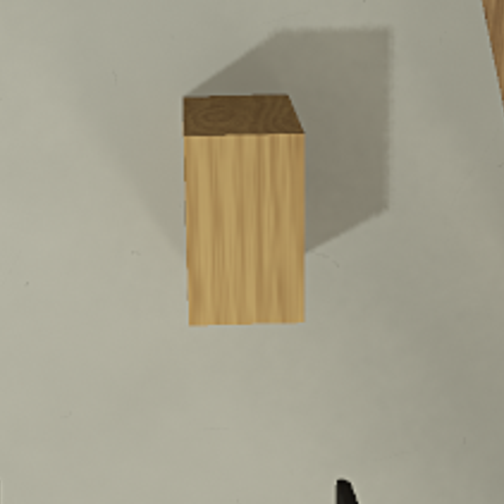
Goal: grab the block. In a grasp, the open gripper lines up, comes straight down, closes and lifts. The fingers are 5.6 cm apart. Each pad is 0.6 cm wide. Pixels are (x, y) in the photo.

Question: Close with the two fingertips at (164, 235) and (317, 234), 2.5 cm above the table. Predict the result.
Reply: It's held firmly, and lifts cleanly.
